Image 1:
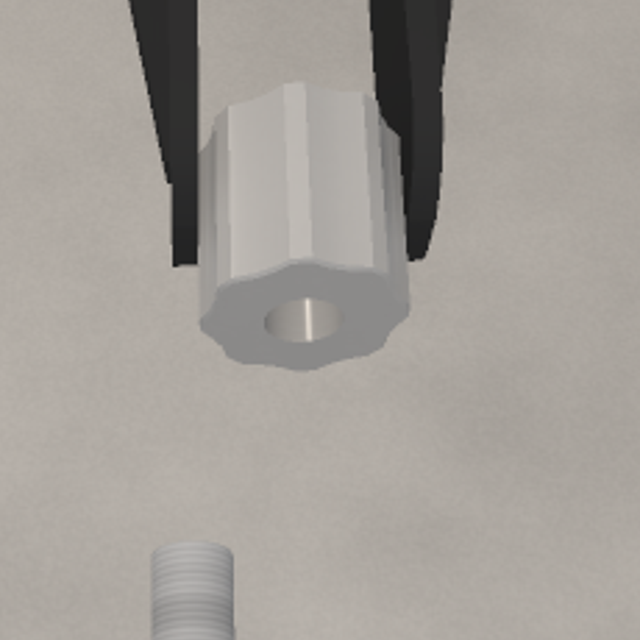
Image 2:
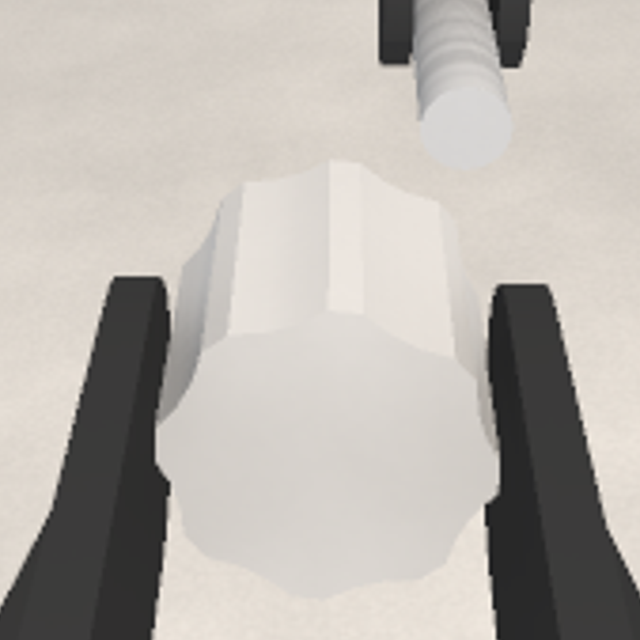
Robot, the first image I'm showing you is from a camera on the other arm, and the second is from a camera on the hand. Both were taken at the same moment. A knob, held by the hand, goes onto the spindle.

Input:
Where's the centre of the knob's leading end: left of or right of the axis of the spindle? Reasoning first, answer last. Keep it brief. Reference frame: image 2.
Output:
Leading end at (328, 291), spindle at (466, 128)
Gap along the axis ≈ 22.5 mm
Pushed straight on, it lands at (330, 133)
Its miss has a component of 136.1 px left
Scale that way ≈ 13.66 px/mm
Offset = 136.1 / 13.66 = 10.0 mm
So: left
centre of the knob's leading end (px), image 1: (303, 321)
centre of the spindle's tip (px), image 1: (192, 556)
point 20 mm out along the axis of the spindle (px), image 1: (190, 345)
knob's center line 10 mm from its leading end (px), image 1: (299, 224)
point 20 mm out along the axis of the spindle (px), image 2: (487, 266)
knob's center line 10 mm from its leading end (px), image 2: (327, 379)
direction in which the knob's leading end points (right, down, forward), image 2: [0.07, -0.42, 0.90]
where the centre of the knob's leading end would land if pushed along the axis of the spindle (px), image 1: (313, 557)
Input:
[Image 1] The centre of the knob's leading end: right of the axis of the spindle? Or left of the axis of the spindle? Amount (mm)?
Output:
9.9 mm right
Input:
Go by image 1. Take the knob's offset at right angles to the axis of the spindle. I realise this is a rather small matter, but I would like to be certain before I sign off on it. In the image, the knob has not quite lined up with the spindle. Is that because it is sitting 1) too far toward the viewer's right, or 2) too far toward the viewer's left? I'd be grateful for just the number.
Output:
1
